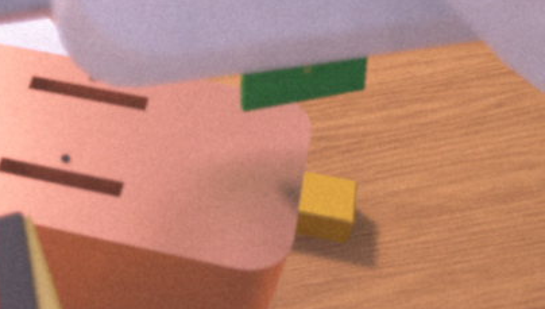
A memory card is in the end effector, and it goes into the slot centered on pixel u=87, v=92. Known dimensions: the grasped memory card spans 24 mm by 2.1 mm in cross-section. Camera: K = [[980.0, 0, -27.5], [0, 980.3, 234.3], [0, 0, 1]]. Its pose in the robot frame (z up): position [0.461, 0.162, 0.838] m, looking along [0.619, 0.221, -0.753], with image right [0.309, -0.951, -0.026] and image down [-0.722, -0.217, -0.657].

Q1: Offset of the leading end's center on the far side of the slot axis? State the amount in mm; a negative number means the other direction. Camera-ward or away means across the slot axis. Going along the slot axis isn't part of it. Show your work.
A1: Leading end at (302, 99), slot at (87, 92)
Gap along the axis ≈ 9.9 mm
Pushed straight in, it lands at (291, 132)
Its miss has a component of 9.5 px nearer to the camera
Scale that way ≈ 3.51 px/mm
Offset = 9.5 / 3.51 = 2.7 mm
Answer: -2.7
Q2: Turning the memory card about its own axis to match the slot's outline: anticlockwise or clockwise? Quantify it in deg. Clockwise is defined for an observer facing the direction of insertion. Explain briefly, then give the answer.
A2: Across its leading end, its midline runs from (241, 110) to (362, 88)
Matched to the slot, that would run from (240, 97) to (367, 101)
So it's rolled about 23° anticlockwise
Answer: Clockwise, 23°
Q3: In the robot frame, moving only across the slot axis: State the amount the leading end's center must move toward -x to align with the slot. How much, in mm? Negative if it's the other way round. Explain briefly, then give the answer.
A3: Move to the right ≈ -43.1 mm, along [0.06, -1.00, 0.01]
Move further from the camera ≈ 2.7 mm, along [0.99, 0.06, 0.11]
x: -43.1 × 0.06 + 2.7 × 0.99 = 0.1 mm
Answer: -0.1
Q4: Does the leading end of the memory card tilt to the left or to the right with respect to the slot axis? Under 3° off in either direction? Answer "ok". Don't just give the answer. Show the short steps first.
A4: Leading end at (302, 99)
10 mm back along its center line: (304, 55)
If it were straight, that would be at (313, 63)
The difference has a component of 9.8 px to the left
At about 5.45 px/mm, that's 9.8 / 5.45 = 1.8 mm
Its tail end leans asin(1.8 / 10) = 10° that way, so its leading end points to the right
Answer: Right
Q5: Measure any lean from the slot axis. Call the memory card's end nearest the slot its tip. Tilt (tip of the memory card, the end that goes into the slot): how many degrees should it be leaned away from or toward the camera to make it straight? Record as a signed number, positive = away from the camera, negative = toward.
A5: 14°
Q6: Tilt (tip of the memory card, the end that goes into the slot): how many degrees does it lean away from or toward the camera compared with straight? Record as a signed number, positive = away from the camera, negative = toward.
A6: -14°
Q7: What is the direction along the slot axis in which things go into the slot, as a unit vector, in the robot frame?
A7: [0.11, 0.00, -0.99]
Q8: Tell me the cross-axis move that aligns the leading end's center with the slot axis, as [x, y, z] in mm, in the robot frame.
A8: [0.2, 43.2, 0.0]
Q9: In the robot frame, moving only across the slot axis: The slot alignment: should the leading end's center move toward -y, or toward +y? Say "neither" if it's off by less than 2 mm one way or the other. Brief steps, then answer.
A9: Move to the right ≈ -43.1 mm, along [0.06, -1.00, 0.01]
Move further from the camera ≈ 2.7 mm, along [0.99, 0.06, 0.11]
y: -43.1 × -1.0 + 2.7 × 0.06 = 43.3 mm
Answer: +y
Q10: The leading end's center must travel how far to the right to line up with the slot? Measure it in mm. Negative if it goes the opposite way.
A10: -43.1
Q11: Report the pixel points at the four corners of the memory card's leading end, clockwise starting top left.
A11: (240, 107), (360, 85), (364, 90), (243, 113)
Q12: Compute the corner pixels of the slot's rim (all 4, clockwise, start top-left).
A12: (32, 75), (149, 97), (145, 111), (27, 88)
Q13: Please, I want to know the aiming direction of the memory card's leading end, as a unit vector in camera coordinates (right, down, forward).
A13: [0.17, 0.77, 0.62]
